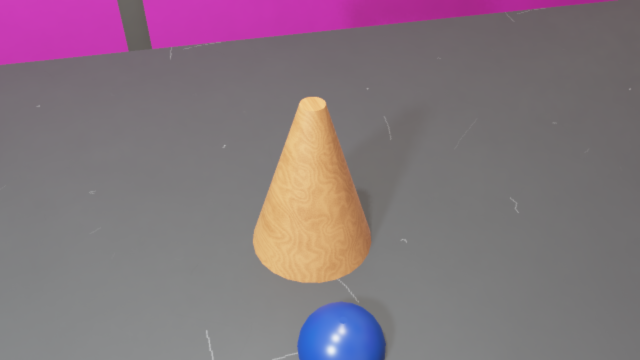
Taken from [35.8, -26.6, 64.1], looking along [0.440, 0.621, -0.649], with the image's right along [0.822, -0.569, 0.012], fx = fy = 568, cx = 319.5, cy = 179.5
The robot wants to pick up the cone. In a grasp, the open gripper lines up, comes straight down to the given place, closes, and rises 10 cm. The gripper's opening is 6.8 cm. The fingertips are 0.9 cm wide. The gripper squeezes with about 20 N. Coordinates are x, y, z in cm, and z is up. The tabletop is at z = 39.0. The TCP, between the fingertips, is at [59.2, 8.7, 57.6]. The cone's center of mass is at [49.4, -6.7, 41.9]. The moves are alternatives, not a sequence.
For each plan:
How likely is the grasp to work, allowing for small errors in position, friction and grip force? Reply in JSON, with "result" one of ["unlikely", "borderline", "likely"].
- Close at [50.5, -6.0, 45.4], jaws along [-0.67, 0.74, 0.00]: {"result": "borderline"}
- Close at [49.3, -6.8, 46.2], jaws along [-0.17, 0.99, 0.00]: {"result": "likely"}
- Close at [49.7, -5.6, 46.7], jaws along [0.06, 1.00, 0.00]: {"result": "likely"}
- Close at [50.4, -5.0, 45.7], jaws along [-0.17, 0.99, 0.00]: {"result": "unlikely"}
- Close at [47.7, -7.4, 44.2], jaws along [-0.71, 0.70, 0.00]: {"result": "unlikely"}
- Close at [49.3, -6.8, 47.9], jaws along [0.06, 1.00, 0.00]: {"result": "likely"}
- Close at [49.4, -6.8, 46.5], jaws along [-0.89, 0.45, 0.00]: {"result": "likely"}
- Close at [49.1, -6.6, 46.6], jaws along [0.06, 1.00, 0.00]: {"result": "likely"}
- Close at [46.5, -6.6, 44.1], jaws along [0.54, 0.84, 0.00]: {"result": "unlikely"}
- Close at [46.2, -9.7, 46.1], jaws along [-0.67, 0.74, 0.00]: {"result": "unlikely"}
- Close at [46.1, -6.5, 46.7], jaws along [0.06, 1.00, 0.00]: {"result": "unlikely"}
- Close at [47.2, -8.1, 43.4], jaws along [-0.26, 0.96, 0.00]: {"result": "unlikely"}
